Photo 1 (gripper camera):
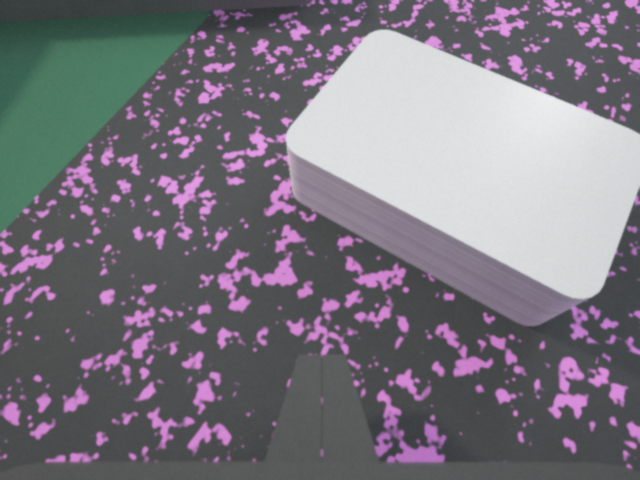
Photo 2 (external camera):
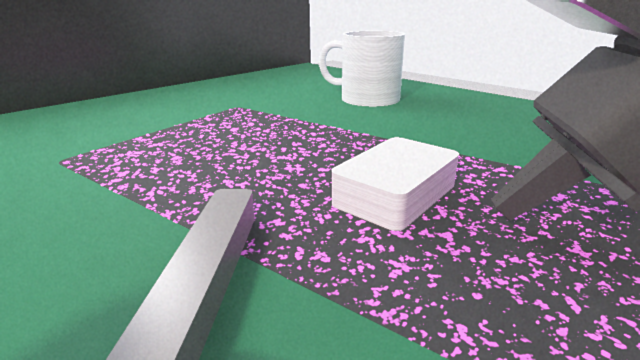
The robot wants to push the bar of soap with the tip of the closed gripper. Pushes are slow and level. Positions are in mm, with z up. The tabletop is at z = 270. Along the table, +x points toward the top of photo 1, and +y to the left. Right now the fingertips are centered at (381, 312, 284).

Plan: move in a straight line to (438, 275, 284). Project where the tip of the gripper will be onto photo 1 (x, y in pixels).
(439, 187)

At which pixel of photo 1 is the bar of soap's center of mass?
(452, 169)

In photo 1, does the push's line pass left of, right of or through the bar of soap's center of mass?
Through it

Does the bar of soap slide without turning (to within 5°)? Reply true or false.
true
